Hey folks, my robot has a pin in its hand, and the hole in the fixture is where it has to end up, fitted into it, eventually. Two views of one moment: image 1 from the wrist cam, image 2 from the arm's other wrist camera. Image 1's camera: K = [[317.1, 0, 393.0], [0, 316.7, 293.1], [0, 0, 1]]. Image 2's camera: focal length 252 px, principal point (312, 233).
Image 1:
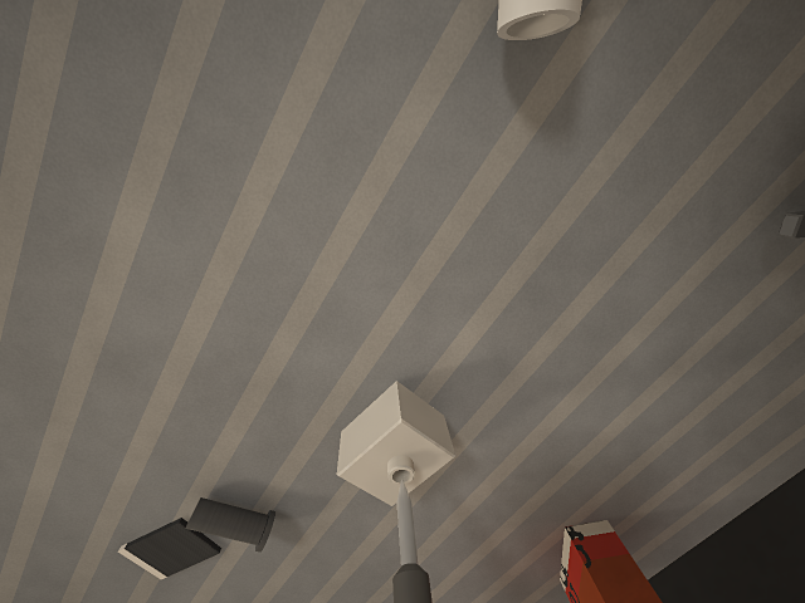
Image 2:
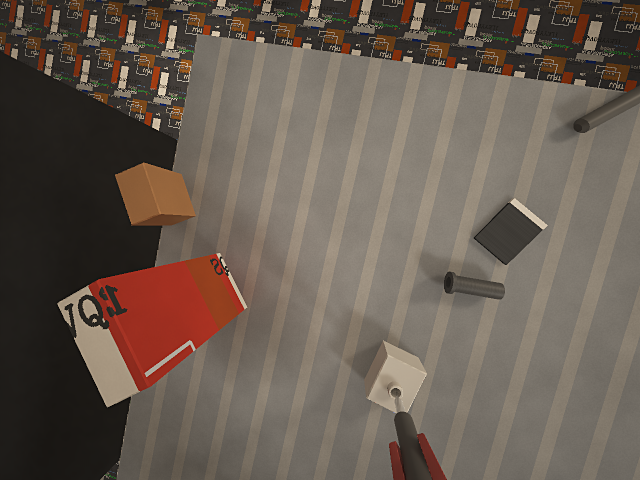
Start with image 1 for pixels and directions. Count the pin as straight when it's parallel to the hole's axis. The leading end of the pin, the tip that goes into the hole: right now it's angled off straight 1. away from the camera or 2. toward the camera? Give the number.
2
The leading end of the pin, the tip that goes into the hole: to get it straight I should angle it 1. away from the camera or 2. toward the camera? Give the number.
1
